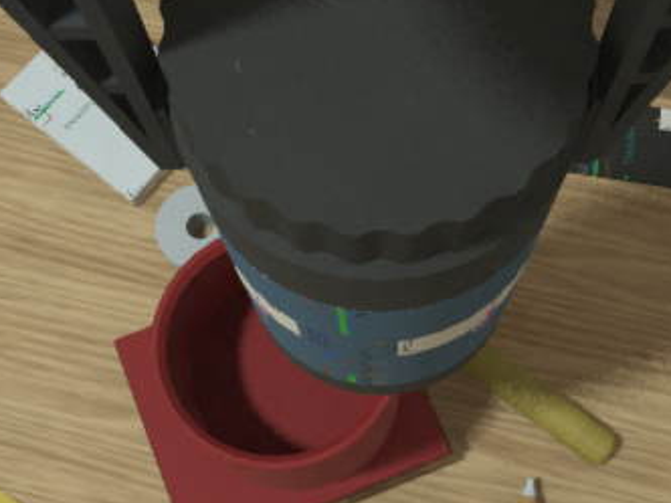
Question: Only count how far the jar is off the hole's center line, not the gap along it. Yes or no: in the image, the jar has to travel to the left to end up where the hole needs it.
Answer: Yes
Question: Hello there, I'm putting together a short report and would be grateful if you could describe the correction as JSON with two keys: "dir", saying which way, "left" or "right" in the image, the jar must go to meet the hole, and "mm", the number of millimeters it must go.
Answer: {"dir": "left", "mm": 29}
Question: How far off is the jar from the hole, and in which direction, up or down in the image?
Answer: 8 mm up
